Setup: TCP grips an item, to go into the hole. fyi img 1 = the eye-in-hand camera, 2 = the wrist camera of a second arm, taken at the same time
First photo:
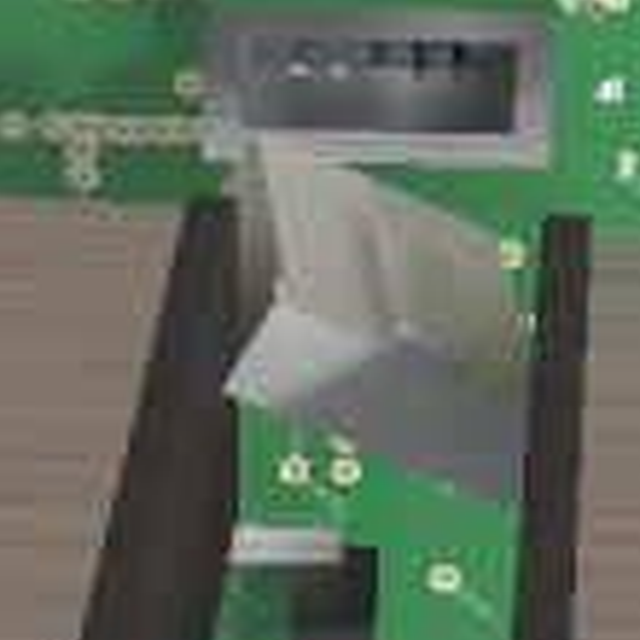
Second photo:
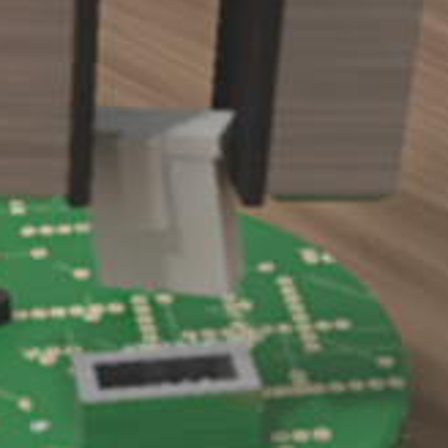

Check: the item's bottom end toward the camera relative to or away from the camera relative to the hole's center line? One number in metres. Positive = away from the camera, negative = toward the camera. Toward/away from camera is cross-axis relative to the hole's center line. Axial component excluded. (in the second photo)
0.003
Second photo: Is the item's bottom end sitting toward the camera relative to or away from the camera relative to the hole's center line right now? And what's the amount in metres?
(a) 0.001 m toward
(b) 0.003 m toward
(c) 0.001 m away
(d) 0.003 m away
d
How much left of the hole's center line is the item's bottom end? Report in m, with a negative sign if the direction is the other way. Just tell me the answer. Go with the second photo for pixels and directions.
-0.001
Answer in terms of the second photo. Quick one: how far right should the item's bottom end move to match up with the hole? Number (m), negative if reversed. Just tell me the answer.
-0.001
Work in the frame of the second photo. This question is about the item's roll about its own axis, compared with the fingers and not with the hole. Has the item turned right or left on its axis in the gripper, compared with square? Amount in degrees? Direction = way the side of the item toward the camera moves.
28.5° left
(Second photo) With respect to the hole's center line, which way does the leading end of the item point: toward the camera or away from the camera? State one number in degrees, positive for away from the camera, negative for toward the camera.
1.2
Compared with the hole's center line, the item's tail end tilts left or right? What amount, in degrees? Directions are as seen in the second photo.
7.0° left
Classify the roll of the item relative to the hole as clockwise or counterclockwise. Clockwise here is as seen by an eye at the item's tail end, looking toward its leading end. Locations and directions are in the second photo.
clockwise
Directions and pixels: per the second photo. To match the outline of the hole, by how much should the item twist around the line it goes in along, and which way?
Anticlockwise, 28.6°.
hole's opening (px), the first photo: (378, 86)
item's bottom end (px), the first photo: (354, 215)
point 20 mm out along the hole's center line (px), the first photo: (372, 298)
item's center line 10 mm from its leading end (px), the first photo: (377, 325)
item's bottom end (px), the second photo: (172, 281)
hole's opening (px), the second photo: (165, 371)
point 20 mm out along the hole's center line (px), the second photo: (166, 182)
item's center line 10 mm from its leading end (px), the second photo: (159, 187)
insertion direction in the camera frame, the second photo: [-0.04, 0.83, 0.55]
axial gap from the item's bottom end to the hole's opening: 0.008 m
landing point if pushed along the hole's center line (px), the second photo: (171, 357)
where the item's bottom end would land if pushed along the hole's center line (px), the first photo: (357, 130)
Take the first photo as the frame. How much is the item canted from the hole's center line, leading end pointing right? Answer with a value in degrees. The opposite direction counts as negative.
-7.1
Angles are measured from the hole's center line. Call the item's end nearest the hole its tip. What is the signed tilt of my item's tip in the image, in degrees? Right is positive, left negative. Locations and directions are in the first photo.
-7.1°
